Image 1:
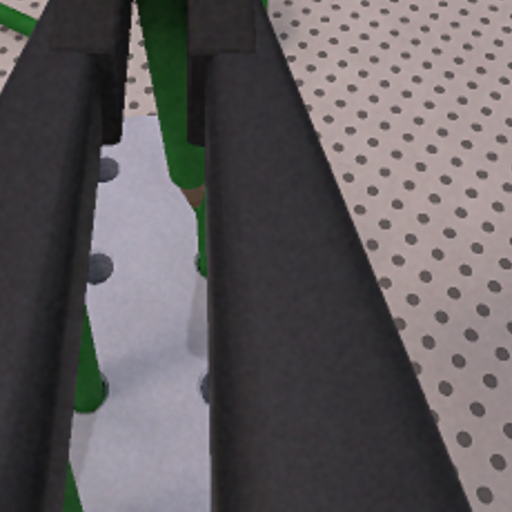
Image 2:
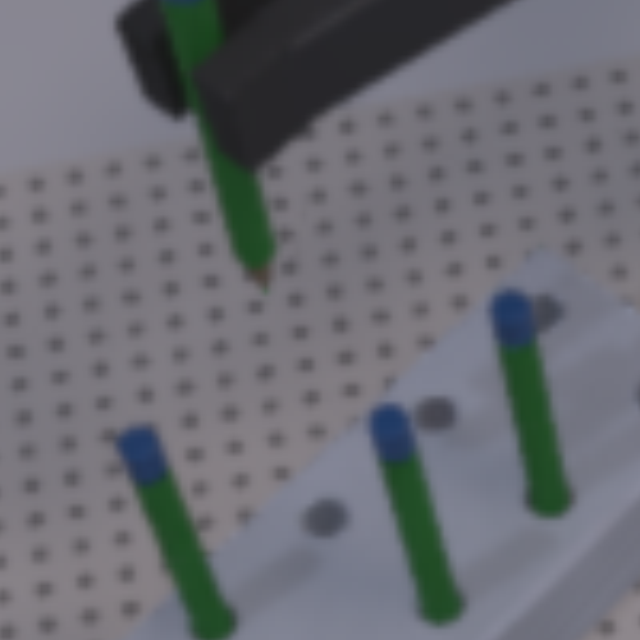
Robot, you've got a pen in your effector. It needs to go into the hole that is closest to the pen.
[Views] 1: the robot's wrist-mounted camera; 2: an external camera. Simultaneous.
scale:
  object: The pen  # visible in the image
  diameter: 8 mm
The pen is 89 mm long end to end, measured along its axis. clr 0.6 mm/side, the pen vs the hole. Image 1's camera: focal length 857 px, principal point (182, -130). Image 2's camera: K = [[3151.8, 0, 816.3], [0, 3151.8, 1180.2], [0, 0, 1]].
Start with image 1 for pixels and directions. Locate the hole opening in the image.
(219, 386)

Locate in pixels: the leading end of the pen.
(197, 212)

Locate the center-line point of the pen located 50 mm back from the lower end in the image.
(165, 25)

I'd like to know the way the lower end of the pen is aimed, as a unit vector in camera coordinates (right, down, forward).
[0.11, 0.83, 0.55]

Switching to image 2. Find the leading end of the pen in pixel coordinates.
(266, 293)

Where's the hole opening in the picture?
(324, 516)

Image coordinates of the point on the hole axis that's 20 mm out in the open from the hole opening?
(305, 458)

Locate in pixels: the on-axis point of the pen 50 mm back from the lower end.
(217, 112)

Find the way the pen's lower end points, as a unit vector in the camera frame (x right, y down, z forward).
[0.00, 0.33, 0.94]

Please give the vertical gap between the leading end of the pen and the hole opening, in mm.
71.3 mm

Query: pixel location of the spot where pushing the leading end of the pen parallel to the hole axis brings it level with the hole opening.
(339, 517)

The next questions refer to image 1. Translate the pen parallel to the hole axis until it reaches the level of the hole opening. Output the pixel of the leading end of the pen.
(209, 394)

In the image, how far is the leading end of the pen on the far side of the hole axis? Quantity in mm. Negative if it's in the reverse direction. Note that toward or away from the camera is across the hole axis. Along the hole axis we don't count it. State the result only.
-1.7

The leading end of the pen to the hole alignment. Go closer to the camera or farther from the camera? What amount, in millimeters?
Farther, 1.7 mm

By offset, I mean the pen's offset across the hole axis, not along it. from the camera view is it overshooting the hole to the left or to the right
to the left

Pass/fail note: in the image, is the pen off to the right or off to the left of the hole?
Off to the left

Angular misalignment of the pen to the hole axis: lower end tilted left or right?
Right
